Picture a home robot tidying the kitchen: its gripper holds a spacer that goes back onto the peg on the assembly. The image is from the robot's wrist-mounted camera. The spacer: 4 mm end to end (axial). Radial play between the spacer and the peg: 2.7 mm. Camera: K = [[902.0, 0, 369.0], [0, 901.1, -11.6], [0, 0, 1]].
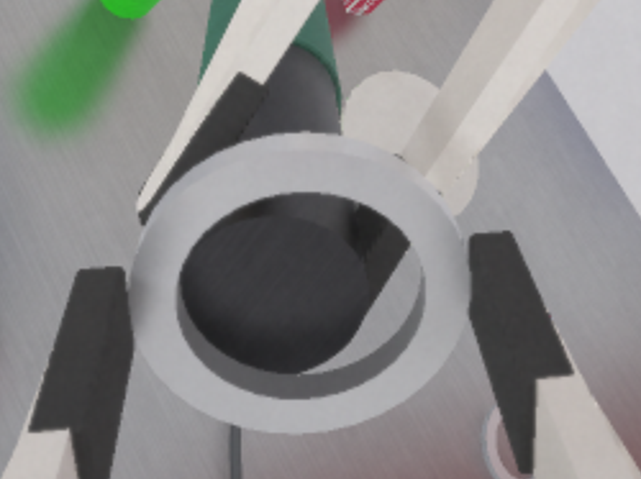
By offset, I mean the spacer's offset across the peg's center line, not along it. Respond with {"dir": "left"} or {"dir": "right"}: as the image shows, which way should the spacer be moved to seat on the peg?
{"dir": "left"}
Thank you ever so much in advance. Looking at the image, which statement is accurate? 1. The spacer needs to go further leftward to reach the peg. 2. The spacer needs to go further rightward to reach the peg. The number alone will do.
1
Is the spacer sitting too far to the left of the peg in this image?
No
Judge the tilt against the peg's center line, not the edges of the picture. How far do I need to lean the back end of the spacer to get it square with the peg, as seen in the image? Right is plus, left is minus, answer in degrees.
2°
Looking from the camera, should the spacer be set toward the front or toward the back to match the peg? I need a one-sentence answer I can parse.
It should be set toward the back.
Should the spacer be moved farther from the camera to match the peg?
Yes
